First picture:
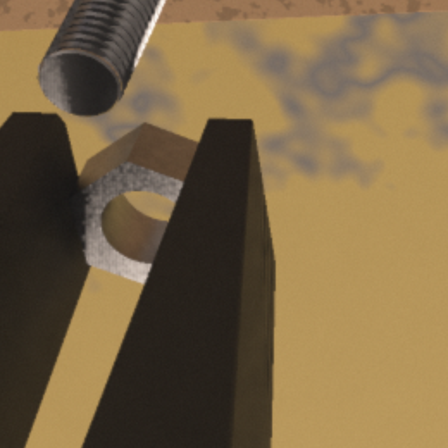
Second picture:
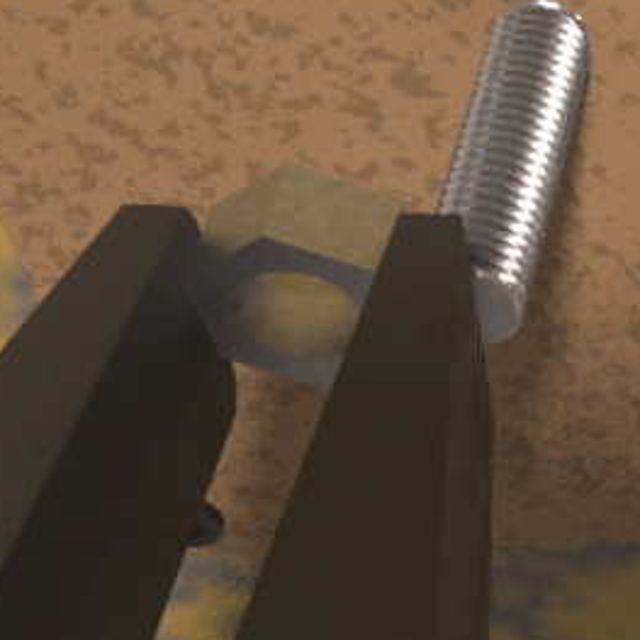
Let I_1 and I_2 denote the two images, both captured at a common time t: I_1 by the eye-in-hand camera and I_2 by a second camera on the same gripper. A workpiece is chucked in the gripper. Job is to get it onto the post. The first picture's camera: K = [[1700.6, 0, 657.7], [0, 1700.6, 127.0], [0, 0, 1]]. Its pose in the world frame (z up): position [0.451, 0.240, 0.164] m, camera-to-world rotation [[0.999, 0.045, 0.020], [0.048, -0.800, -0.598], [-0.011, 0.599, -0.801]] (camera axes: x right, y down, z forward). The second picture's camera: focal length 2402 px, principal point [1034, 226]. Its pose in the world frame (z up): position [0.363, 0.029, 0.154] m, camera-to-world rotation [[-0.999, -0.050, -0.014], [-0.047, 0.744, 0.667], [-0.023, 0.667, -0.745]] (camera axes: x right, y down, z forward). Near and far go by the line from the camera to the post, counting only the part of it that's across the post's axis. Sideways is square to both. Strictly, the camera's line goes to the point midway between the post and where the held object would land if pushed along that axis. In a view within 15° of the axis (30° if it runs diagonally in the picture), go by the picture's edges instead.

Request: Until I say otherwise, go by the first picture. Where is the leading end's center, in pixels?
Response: [164, 185]
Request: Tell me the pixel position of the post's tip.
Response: [79, 85]
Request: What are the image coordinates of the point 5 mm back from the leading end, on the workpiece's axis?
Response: [151, 216]
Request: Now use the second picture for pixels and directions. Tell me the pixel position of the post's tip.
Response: [464, 310]
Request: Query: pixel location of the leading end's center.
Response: [324, 239]
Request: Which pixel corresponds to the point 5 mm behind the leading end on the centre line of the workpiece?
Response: [305, 295]
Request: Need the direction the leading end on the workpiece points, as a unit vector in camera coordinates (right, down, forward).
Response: [0.03, -0.72, 0.70]
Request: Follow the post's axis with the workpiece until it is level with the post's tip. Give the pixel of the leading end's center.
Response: [335, 207]
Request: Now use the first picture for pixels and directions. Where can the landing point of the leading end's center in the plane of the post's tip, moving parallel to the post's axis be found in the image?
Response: [172, 164]
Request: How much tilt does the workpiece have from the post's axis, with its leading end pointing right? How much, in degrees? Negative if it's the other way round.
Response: 1
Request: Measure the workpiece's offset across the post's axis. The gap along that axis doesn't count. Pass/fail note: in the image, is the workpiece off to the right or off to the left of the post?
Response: Off to the right
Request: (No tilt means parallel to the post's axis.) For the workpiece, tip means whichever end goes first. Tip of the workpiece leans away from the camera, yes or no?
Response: Yes
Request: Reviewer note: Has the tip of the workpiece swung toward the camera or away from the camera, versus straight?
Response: The tip has swung 4° away from the camera.
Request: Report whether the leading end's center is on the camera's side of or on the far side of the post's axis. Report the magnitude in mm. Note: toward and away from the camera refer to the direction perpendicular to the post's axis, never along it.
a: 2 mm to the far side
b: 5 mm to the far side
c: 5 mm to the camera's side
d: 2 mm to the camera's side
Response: b
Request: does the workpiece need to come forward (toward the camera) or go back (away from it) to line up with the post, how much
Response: forward, 5 mm
